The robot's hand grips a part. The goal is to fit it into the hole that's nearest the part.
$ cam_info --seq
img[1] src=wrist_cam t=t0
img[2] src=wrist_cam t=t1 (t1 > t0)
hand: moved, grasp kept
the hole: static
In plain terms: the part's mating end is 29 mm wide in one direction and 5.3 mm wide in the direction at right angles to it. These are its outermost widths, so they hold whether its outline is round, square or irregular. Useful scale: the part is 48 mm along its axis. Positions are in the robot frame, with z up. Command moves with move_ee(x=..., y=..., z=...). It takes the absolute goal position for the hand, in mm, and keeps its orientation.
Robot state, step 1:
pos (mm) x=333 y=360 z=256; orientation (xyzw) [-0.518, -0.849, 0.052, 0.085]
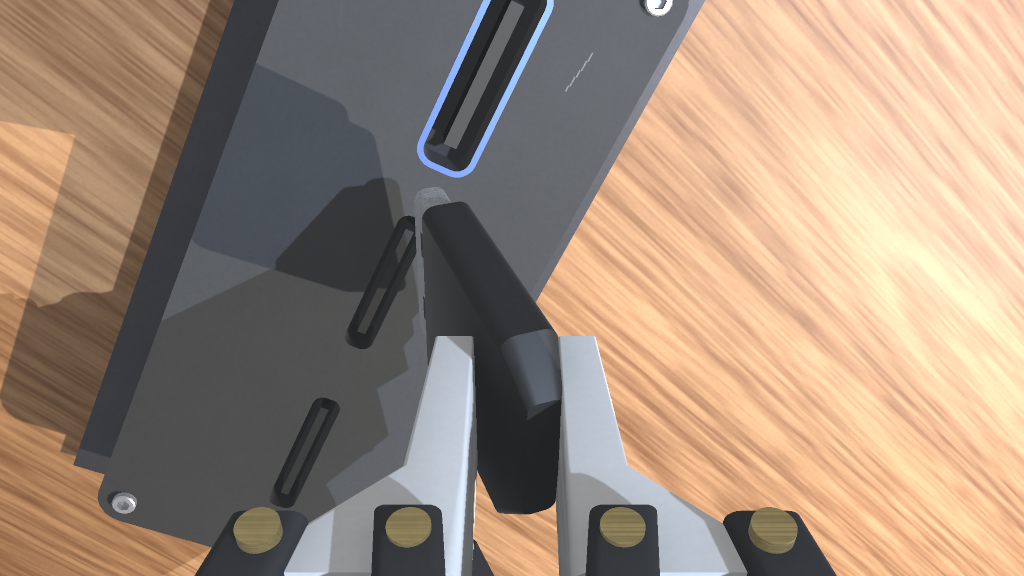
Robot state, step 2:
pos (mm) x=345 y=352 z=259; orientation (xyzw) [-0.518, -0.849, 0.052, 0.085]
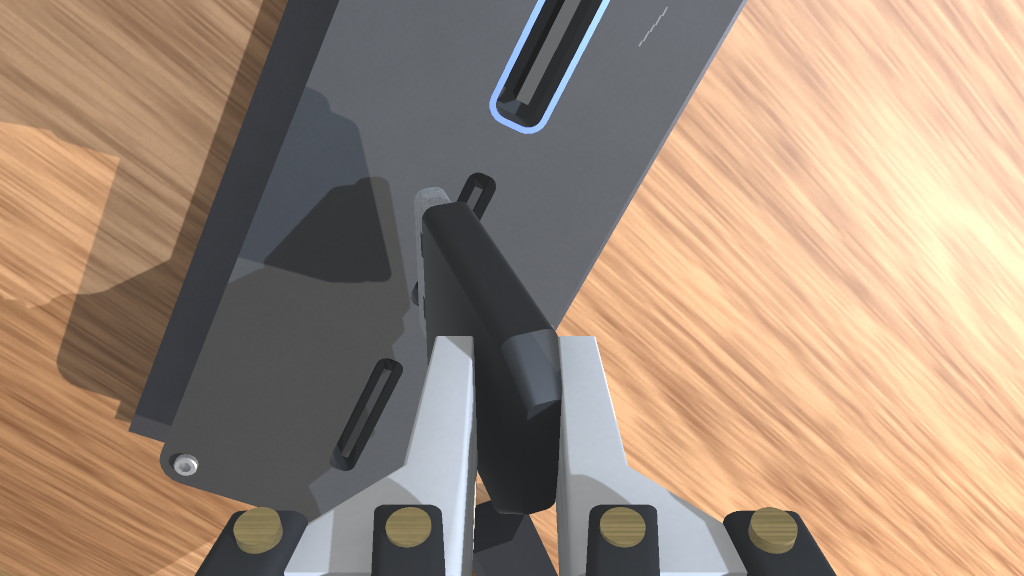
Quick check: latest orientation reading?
[-0.518, -0.849, 0.052, 0.085]

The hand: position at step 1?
x=333 y=360 z=256
